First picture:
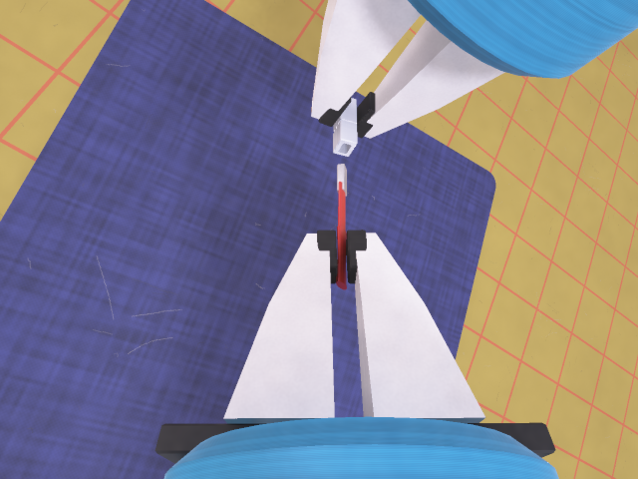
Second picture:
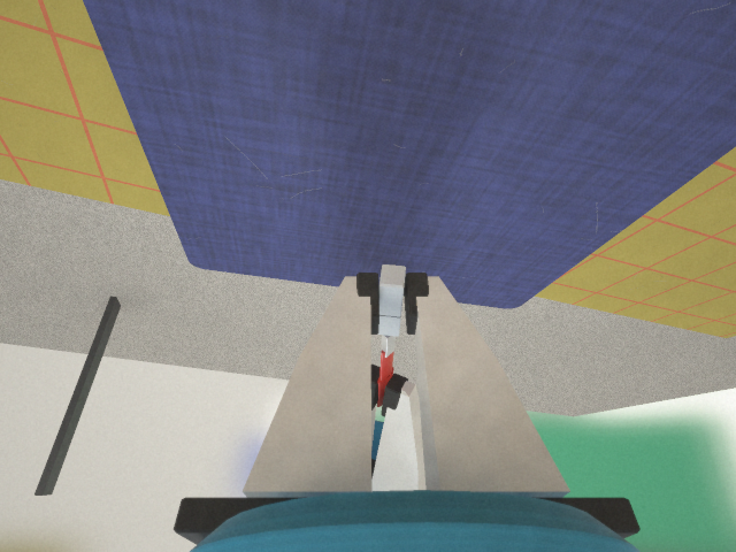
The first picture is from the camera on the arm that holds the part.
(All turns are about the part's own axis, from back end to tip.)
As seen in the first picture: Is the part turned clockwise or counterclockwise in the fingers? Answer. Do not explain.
counterclockwise
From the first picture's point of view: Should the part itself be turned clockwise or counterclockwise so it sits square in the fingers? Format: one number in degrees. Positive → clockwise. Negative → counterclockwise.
+17
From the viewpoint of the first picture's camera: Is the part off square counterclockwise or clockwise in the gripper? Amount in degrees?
17 deg counterclockwise
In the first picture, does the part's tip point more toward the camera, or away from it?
away
